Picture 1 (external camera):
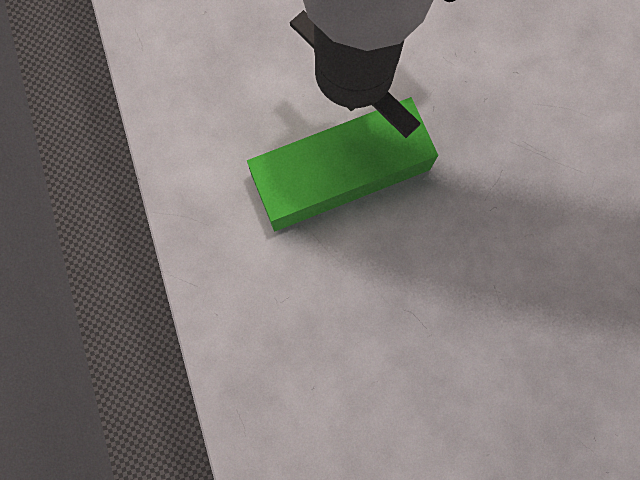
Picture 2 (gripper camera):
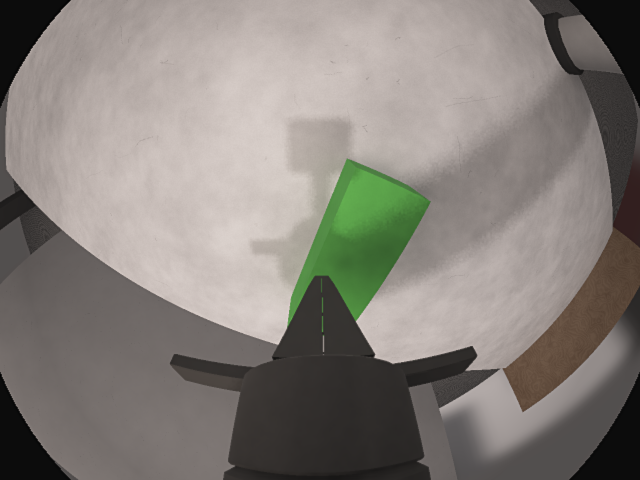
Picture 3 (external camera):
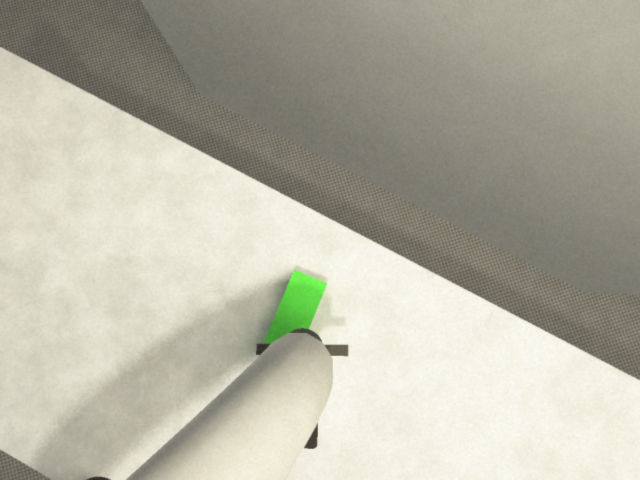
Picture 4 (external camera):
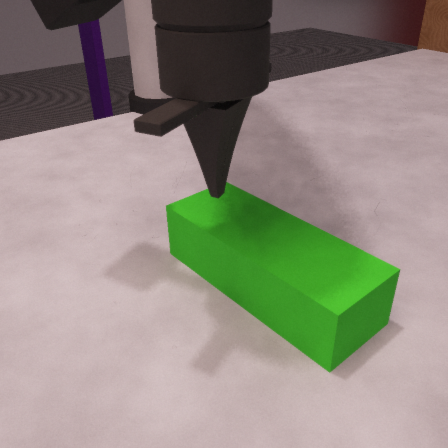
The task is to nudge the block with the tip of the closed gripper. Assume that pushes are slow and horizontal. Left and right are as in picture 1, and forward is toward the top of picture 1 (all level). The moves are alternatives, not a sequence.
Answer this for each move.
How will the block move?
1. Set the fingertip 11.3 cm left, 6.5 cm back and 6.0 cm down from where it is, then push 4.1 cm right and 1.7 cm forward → It slides along with almost no turn.
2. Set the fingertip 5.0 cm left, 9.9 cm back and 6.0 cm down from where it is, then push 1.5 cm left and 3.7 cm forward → It slides, and turns clockwise by about 20° (seen from above).
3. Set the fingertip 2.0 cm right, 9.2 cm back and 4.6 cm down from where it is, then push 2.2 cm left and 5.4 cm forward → It slides along with almost no turn.
